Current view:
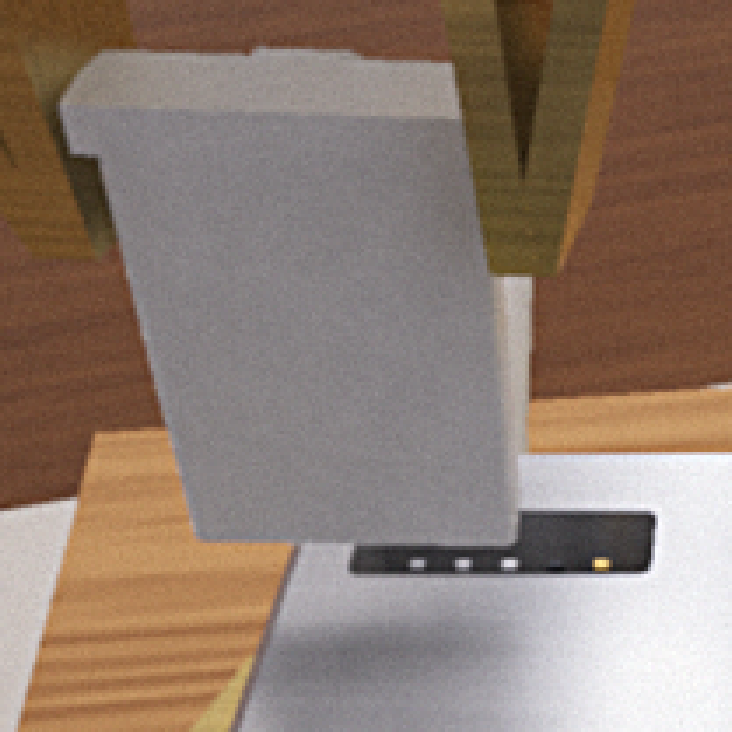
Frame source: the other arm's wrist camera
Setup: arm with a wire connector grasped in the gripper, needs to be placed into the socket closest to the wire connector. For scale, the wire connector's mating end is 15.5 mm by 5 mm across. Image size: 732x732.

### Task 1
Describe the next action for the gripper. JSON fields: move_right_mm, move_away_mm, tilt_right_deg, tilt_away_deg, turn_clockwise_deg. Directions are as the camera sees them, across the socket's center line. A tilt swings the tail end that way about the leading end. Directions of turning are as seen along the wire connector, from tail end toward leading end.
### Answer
{"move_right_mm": 6.8, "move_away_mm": 1.6, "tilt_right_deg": -4, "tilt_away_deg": -1, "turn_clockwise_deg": 4}
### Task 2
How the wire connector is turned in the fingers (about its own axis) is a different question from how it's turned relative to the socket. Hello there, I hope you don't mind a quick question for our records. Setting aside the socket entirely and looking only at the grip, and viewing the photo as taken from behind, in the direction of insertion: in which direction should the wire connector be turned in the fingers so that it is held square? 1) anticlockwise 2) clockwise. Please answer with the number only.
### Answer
2
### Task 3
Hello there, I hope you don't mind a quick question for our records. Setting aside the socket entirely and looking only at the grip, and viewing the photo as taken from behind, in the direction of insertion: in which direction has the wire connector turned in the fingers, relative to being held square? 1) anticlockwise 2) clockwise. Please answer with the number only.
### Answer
1
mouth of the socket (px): (505, 542)
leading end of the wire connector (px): (363, 517)
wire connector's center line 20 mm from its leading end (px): (298, 126)
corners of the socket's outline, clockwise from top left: (365, 509), (659, 509), (652, 576), (344, 576)
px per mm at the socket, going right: 18.8
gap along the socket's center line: 4.3 mm
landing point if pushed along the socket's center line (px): (379, 583)
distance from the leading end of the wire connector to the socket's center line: 7.0 mm
